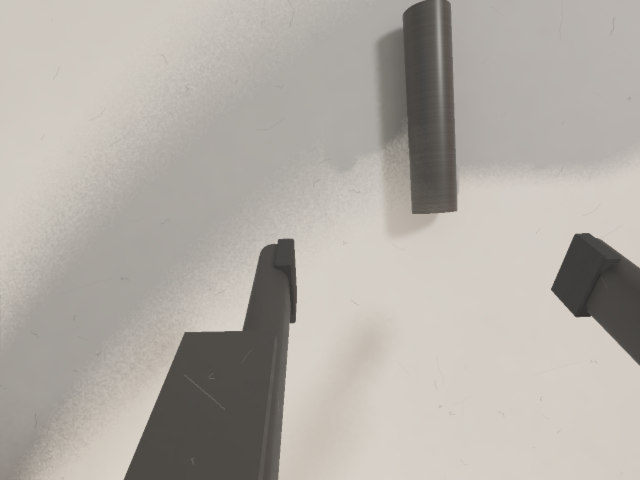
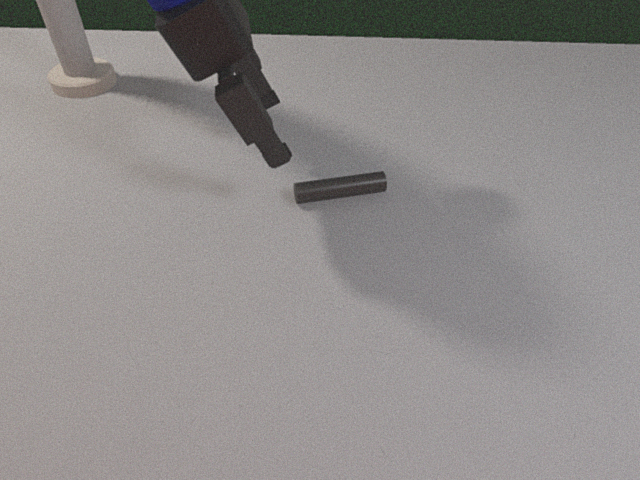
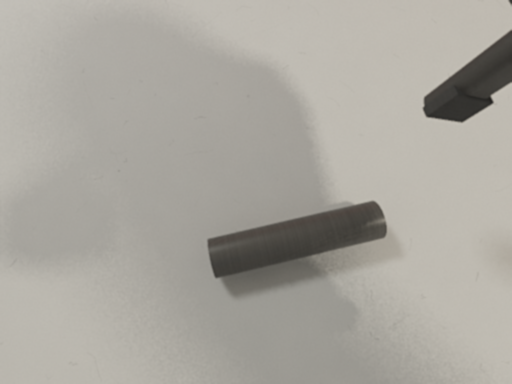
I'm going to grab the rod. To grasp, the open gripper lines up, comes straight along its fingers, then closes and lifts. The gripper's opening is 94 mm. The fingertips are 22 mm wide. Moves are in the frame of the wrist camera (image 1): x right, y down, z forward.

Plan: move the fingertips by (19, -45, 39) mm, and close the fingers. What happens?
The fingers miss it, and close on air.
